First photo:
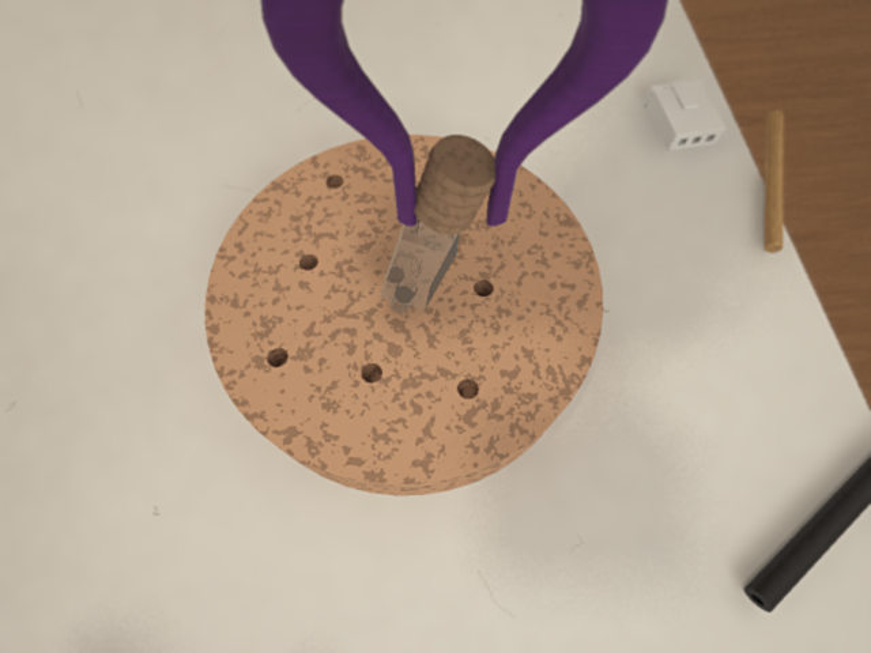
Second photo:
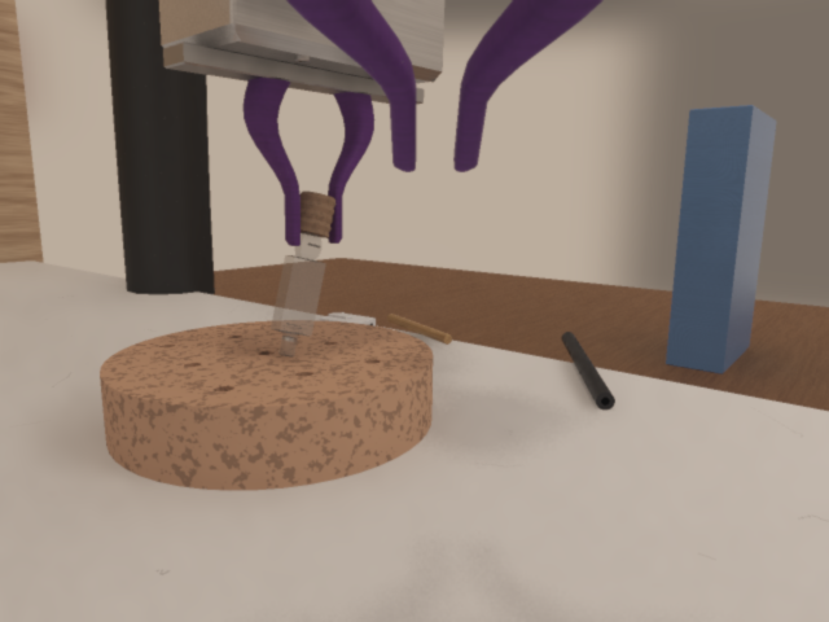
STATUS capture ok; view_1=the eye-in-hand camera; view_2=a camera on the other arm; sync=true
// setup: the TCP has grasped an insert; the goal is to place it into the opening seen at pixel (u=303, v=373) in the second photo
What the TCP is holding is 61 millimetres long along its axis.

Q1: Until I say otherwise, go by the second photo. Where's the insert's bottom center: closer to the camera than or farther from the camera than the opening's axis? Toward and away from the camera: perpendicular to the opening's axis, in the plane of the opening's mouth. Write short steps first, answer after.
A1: The second photo: bottom at [286, 355], opening at [303, 373]
The first photo: bottom at [398, 305], opening at [371, 372]
Let g be the gap along the axis, d the offset away from the second photo's camera, and s the offset to the right in the second photo
s ≈ -5.9 mm
In the second photo it looks 6.9 mm out along the axis: 0.96 g + 0.29 d = 6.9
In the first photo it looks 13.9 mm across the axis (right is positive): 0.82 d + 0.57 s = 13.9
Solving: g = 0.8 mm, d = 21.1 mm
So: Farther
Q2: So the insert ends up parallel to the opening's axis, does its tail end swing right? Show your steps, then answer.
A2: Bottom at [286, 355]
50 mm back along its center line: [312, 223]
If it were straight, that would be at [282, 219]
The difference has a component of 31.0 px right
At about 2.8 px/mm, that's 31.0 / 2.8 = 11.1 mm
Its tail end leans asin(11.1 / 50) = 13° that way, so its bottom points left
So: No
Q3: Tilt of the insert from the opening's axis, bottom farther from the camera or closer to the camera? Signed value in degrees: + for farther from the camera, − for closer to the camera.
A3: -9
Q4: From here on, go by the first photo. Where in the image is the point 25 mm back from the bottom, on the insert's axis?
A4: [419, 260]
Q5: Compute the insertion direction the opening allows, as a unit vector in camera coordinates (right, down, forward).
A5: [0.00, 0.40, 0.91]
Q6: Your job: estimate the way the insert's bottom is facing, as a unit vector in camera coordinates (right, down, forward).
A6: [-0.27, 0.39, 0.88]
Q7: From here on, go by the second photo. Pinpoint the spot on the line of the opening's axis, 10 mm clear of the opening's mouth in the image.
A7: [303, 344]
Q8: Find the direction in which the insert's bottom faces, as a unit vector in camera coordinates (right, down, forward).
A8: [-0.20, 0.98, -0.01]
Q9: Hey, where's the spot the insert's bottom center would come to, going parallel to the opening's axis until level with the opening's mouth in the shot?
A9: [286, 357]
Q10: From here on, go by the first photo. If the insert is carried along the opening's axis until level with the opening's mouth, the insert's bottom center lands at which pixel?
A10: [399, 307]
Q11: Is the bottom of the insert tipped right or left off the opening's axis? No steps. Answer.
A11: Left
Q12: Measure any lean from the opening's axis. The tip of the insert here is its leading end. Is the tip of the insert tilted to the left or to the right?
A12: The tip is tilted to the left.
